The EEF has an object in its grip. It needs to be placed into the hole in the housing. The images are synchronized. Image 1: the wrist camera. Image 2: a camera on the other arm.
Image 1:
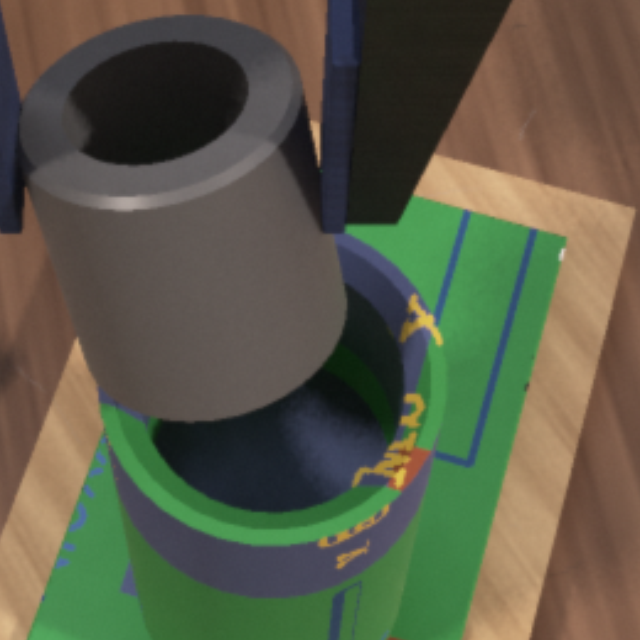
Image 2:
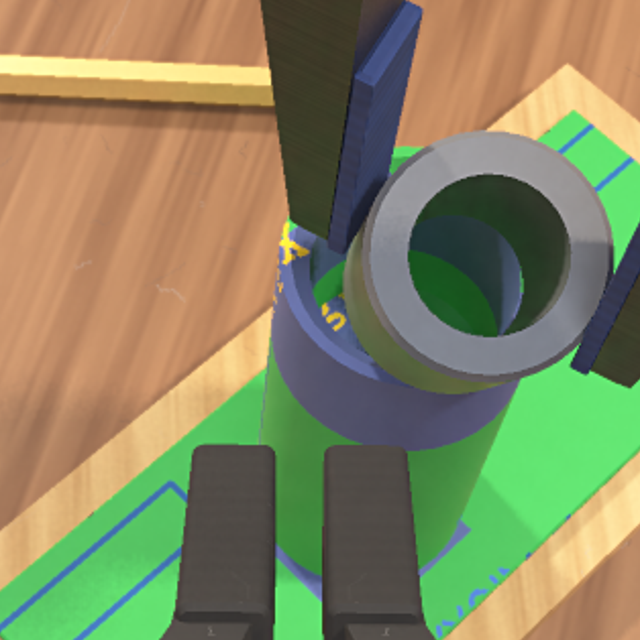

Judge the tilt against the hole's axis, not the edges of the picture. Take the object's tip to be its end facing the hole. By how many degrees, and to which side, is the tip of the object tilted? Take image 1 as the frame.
9° to the right

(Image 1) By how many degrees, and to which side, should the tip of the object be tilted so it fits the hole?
9° to the left

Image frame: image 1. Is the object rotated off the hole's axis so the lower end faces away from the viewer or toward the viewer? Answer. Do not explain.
Toward

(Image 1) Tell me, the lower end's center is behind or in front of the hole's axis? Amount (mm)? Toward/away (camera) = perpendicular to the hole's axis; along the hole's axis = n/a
Behind, 3.3 mm

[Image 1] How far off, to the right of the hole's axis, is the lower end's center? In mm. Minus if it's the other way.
-4.7

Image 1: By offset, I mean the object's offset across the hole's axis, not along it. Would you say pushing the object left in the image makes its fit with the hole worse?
Yes
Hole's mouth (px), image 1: (272, 374)
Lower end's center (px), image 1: (213, 318)
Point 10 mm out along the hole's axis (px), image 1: (272, 328)
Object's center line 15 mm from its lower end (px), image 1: (177, 183)
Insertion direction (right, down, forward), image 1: [0.00, 0.46, 0.89]
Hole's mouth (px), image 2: (418, 263)
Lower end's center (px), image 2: (452, 285)
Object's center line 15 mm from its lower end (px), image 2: (475, 267)
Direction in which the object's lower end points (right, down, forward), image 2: [-0.02, 0.01, 1.00]
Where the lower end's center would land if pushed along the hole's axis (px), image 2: (445, 306)
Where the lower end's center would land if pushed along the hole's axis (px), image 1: (214, 339)

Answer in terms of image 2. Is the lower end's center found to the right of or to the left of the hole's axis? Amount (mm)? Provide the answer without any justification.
Right, 4.0 mm

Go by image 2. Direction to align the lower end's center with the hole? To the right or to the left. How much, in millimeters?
Left, 4.0 mm

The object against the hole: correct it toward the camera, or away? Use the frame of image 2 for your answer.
away

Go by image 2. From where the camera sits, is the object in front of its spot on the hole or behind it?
in front
